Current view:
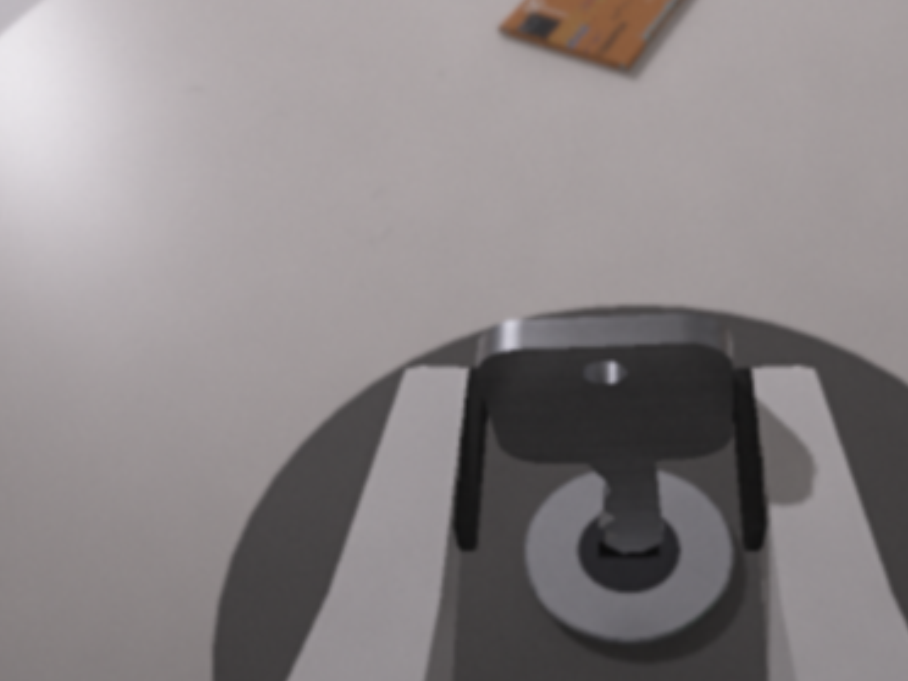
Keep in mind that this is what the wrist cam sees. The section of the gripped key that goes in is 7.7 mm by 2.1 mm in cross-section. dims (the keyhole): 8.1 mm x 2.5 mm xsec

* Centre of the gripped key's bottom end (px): [631, 544]
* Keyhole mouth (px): [628, 549]
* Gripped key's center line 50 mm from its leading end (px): [600, 332]
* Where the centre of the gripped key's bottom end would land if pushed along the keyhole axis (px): [630, 588]
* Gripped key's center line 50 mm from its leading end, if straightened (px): [638, 289]
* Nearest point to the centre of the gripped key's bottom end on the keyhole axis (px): [630, 502]
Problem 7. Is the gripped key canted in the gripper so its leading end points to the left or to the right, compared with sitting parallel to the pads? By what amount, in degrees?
Right, 4°
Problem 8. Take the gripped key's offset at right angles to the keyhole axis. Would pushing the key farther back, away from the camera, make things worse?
No
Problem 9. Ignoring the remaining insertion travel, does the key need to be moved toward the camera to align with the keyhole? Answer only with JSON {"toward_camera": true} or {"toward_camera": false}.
{"toward_camera": false}
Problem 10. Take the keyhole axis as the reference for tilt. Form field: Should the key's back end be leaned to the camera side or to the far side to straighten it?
The back end should be leaned 6° to the far side.
